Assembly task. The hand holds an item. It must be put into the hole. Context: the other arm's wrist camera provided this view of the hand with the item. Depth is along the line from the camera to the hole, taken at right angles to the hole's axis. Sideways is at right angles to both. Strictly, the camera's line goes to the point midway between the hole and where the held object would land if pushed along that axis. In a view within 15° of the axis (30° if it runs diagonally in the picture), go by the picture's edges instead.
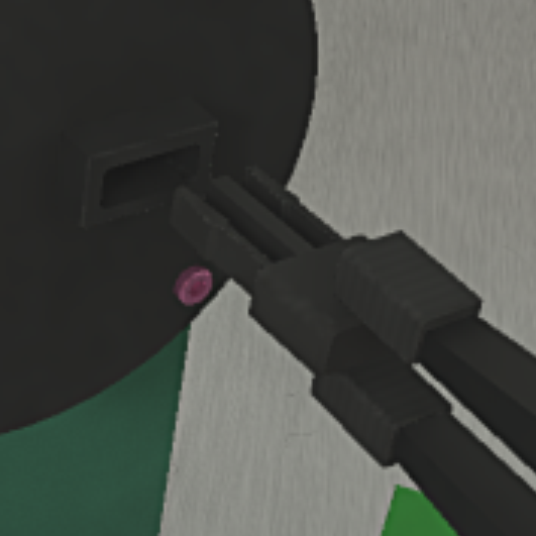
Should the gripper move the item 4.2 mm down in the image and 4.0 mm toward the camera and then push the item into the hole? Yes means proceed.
No. Tilt the item's back end 2.8° toward the camera, pivoting on its tip. Turn it 2.3° counterclockwise, as seen from its back end. Then make that move, and guide it straight in.
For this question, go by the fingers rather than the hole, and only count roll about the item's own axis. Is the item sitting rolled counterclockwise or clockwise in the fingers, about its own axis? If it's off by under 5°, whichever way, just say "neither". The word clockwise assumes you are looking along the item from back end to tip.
neither
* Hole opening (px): (150, 176)
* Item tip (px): (212, 194)
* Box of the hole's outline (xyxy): [99, 142, 201, 210]
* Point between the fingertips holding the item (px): (354, 313)
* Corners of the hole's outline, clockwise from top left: (104, 169), (201, 142), (195, 182), (99, 210)
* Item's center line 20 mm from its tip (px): (299, 268)
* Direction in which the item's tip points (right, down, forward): [-0.51, -0.49, 0.71]
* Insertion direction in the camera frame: [-0.47, -0.48, 0.74]
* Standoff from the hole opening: 7.8 mm
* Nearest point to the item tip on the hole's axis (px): (180, 203)
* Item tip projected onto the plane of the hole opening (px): (182, 167)
